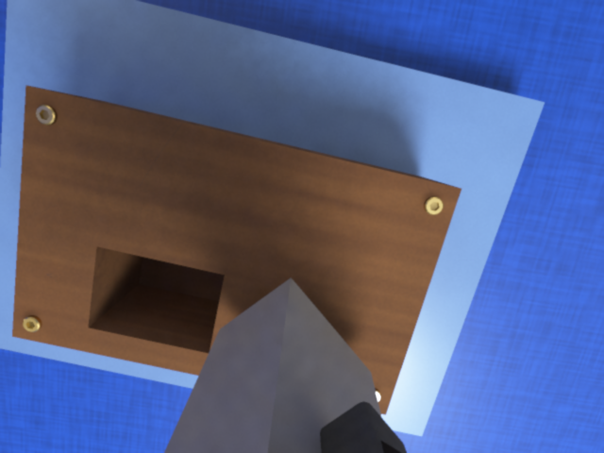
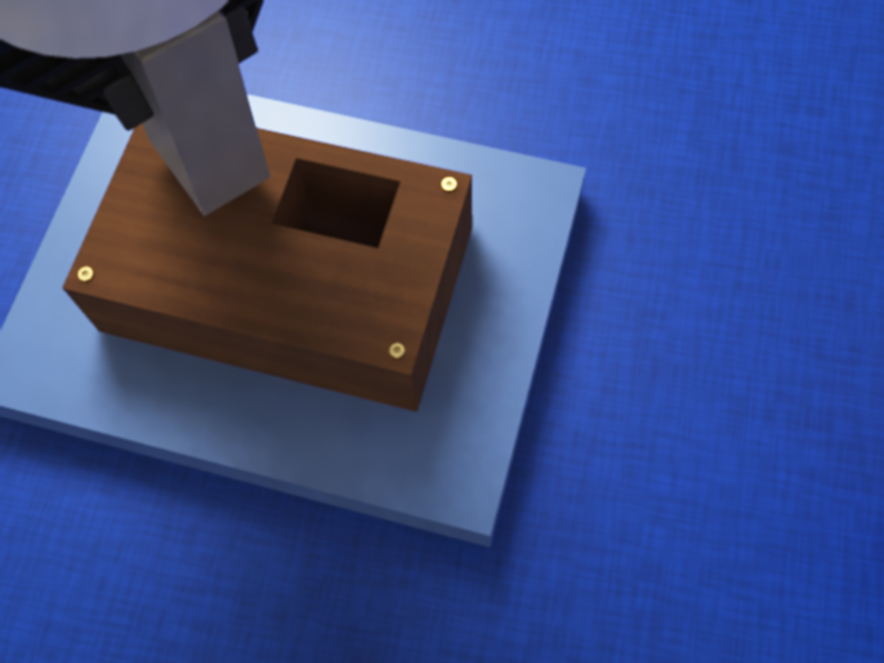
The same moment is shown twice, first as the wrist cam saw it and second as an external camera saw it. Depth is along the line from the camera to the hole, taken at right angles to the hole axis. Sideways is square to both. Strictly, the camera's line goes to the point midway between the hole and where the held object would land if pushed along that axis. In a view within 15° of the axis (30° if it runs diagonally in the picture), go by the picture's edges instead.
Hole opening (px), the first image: (154, 301)
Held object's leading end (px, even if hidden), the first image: (296, 349)
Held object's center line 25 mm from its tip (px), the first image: (290, 429)
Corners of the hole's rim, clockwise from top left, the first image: (96, 246), (224, 274), (209, 353), (88, 327)
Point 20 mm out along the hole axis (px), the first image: (116, 342)
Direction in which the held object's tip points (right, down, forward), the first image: [0.03, -0.27, 0.96]
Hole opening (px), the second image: (336, 202)
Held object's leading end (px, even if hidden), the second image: (210, 160)
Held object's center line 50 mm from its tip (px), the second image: (168, 46)
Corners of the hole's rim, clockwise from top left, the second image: (296, 157), (400, 181), (378, 248), (270, 223)
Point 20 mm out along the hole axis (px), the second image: (327, 166)
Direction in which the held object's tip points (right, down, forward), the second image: [0.01, 0.43, 0.90]
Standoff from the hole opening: 7 mm
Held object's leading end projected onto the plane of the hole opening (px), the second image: (215, 172)
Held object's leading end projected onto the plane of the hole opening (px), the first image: (296, 335)
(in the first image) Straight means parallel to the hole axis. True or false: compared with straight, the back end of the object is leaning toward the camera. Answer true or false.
false
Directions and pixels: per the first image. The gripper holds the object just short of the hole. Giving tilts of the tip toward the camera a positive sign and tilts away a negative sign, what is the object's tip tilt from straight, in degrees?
+3°
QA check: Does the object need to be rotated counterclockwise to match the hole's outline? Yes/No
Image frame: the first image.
Yes
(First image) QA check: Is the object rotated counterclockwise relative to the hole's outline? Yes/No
No
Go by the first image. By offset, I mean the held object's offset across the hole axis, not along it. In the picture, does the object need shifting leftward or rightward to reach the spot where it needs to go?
It needs shifting leftward.
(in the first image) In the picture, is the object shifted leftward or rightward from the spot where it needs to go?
It's shifted rightward.
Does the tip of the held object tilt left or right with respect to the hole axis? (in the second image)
Left
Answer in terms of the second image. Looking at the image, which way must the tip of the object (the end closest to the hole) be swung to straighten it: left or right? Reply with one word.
right
